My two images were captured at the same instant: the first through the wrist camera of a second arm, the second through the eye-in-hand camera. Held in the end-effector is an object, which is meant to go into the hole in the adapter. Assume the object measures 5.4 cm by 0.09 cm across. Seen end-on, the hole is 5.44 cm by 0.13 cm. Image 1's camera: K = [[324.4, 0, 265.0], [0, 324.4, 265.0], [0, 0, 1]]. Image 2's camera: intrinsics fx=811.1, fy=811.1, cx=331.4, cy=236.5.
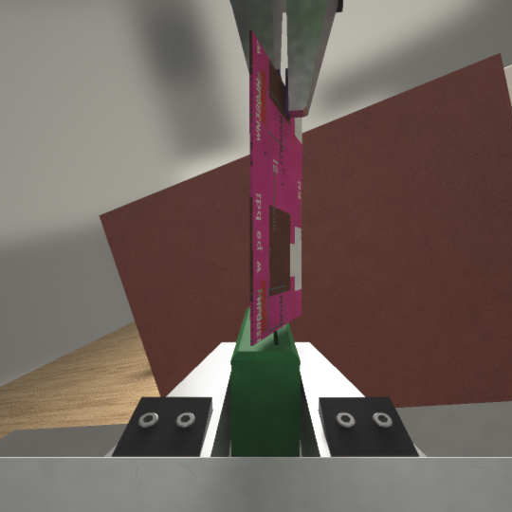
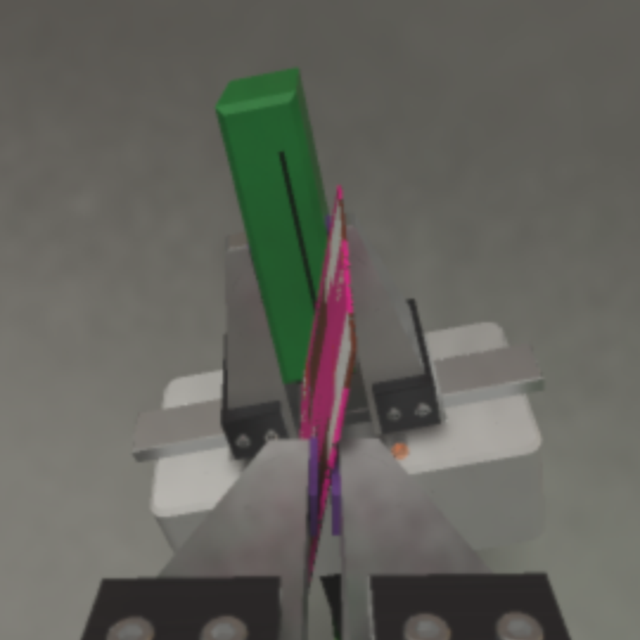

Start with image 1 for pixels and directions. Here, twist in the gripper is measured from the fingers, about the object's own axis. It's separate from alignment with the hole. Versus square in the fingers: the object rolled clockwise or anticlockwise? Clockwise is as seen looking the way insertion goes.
clockwise
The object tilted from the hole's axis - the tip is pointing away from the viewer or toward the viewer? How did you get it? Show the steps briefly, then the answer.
If it were straight, the object would be seen about 76° from end-on
It's seen about 78° from end-on
Its back end leans 78 - 76 = 2° away from the viewer, so its tip points toward the viewer
Answer: toward
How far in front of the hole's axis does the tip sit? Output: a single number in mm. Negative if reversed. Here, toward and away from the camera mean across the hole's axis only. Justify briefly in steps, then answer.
Image 1: tip at [281, 326], hole at [274, 323]
Image 2: tip at [321, 289], hole at [304, 258]
Let g be the gap along the axis, d the offset away from image 1's camera, and s the offset to the right in image 1
s ≈ 2.7 mm
In image 1 it looks -1.0 mm out along the axis: 0.97 g + 0.23 d = -1.0
In image 2 it looks 7.6 mm out along the axis: 0.37 g - 0.91 d - 0.18 s = 7.6
Solving: g = 1.0 mm, d = -8.5 mm
Answer: 8.5
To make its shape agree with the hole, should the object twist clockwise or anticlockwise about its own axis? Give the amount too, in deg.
anticlockwise, 21°
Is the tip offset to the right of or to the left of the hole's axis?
right
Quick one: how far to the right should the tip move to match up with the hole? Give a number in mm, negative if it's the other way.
-2.7
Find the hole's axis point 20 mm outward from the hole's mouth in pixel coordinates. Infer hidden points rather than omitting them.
[274, 271]
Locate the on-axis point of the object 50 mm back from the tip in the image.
[281, 184]
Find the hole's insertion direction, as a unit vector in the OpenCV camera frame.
[0.00, 1.00, 0.05]
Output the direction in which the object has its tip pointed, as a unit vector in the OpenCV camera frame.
[0.00, 1.00, 0.02]
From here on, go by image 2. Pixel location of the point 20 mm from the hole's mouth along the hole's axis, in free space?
[303, 292]
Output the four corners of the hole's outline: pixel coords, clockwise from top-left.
[279, 156], [284, 155], [328, 351], [322, 352]
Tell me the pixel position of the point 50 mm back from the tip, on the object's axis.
[321, 390]
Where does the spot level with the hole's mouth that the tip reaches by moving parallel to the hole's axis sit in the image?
[321, 288]
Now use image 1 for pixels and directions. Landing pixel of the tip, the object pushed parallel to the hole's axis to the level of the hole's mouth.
[281, 329]
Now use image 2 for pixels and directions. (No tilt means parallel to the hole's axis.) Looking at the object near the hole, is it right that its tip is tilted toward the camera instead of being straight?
No
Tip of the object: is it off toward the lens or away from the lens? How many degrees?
Away from the lens, 2°
